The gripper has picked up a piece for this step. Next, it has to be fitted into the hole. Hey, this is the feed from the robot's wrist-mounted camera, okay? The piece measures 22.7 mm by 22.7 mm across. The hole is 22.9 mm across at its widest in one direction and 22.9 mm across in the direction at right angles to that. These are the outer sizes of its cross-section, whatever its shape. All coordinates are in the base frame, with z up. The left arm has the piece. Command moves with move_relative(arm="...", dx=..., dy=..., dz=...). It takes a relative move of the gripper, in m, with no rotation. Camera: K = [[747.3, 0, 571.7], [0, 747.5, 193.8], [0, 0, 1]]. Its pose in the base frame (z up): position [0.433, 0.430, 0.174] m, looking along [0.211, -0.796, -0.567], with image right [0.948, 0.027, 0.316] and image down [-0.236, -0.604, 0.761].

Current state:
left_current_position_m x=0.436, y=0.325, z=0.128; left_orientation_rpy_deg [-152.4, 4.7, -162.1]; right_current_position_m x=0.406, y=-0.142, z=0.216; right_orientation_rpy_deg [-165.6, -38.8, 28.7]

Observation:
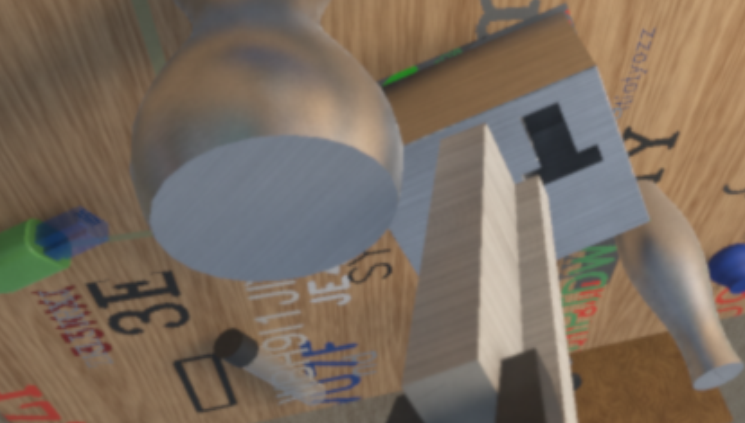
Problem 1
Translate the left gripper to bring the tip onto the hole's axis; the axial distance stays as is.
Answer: move_relative(arm="left", dx=0.021, dy=-0.011, dz=0.006)

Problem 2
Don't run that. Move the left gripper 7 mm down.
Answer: move_relative(arm="left", dx=0.000, dy=0.000, dz=-0.007)
